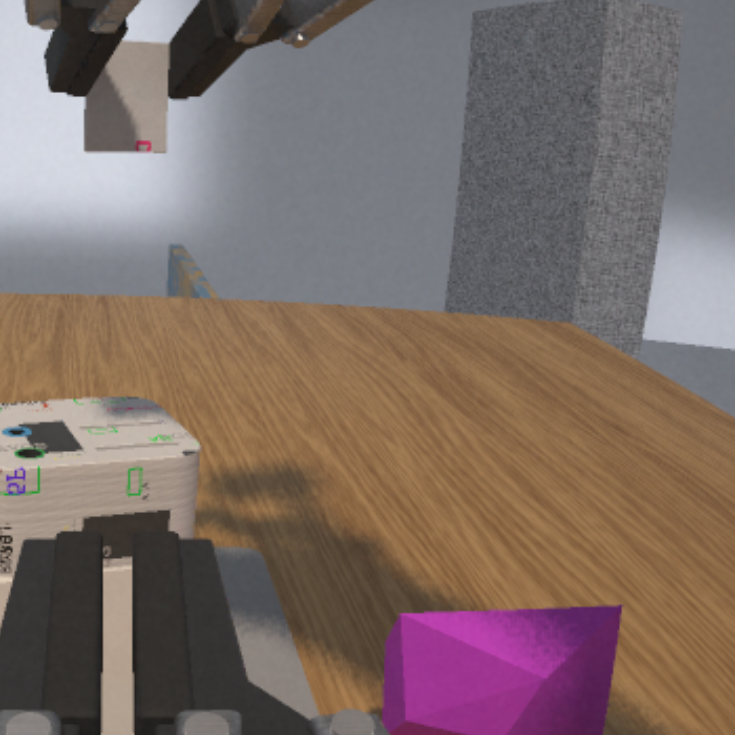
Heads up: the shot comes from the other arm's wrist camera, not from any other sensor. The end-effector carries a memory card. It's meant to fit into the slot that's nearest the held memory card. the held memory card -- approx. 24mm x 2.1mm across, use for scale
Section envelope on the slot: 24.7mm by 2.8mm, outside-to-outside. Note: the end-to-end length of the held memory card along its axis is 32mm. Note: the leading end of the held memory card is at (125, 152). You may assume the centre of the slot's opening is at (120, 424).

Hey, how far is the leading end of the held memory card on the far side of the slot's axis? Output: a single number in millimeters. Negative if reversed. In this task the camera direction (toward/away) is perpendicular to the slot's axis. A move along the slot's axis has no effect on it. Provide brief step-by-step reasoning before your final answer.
Leading end at (125, 152), slot at (120, 424)
Gap along the axis ≈ 80.1 mm
Pushed straight in, it lands at (115, 419)
Its miss has a component of 4.8 px farther from the camera
Scale that way ≈ 1.08 px/mm
Offset = 4.8 / 1.08 = 4.4 mm
Answer: 4.4

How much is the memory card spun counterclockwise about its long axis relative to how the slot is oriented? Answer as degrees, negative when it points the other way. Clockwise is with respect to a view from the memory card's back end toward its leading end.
4

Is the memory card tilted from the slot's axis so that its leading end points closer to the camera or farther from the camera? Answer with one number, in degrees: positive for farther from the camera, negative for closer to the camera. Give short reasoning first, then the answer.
If it were straight, the memory card would be seen about 87° from end-on
It's seen about 89° from end-on
Its back end leans 89 - 87 = 2° farther from the camera, so its leading end points closer to the camera
Answer: -2

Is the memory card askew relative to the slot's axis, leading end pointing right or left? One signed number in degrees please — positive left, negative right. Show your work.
Leading end at (125, 152)
30 mm back along its center line: (127, 47)
If it were straight, that would be at (129, 47)
The difference has a component of 1.8 px left
At about 3.62 px/mm, that's 1.8 / 3.62 = 0.5 mm
Its back end leans asin(0.5 / 30) = 1° that way, so its leading end points right
Answer: -1

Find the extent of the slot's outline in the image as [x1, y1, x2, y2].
[78, 420, 161, 429]

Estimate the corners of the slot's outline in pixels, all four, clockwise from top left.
(78, 425), (157, 420), (161, 423), (81, 429)

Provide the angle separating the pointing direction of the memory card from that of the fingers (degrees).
62°
